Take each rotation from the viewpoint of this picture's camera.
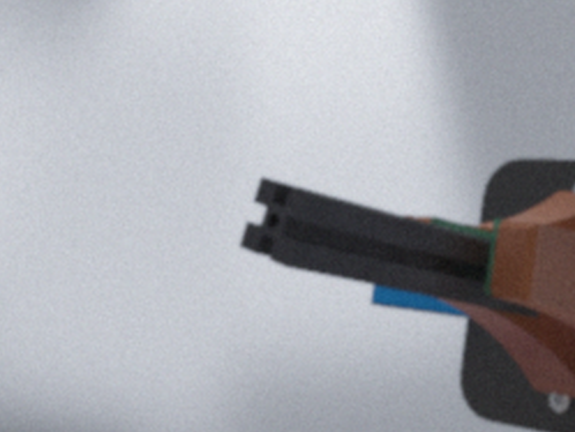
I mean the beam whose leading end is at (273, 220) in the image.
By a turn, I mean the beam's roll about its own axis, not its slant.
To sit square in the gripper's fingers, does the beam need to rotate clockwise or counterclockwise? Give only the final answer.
Counterclockwise
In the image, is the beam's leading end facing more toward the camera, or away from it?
Toward
